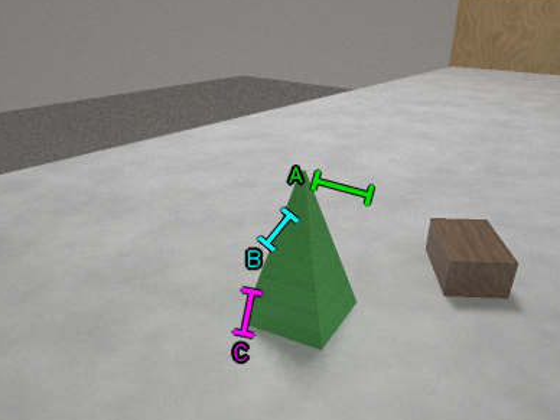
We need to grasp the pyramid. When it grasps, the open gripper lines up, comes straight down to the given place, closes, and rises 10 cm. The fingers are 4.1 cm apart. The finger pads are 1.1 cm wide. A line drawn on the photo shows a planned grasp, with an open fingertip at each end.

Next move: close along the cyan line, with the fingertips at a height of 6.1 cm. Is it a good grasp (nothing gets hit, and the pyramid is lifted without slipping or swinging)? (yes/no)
yes
